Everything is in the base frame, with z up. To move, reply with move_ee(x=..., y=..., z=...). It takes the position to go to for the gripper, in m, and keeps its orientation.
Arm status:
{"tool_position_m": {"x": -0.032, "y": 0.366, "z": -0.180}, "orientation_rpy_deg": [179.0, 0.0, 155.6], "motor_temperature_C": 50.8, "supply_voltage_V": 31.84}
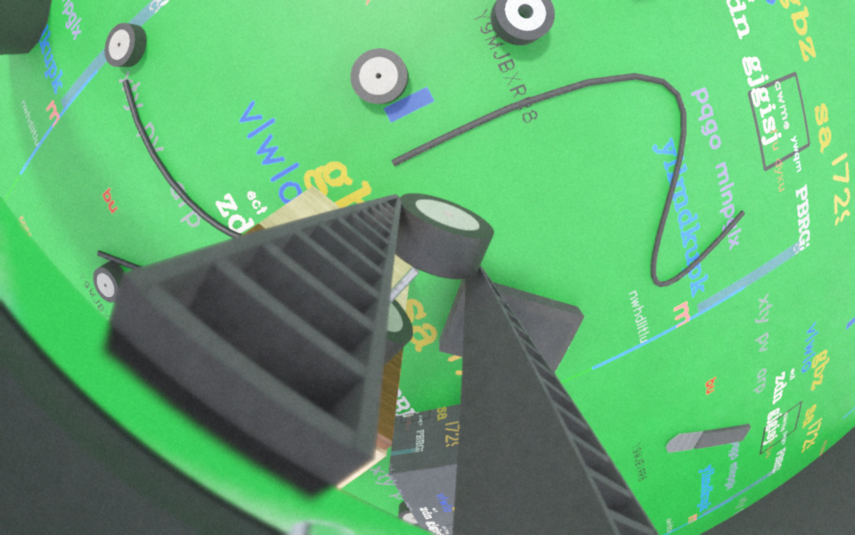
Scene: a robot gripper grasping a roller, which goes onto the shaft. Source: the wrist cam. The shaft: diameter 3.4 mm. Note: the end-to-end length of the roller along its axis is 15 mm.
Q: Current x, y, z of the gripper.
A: {"x": -0.032, "y": 0.366, "z": -0.180}

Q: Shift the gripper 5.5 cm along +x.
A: move_ee(x=0.023, y=0.366, z=-0.180)
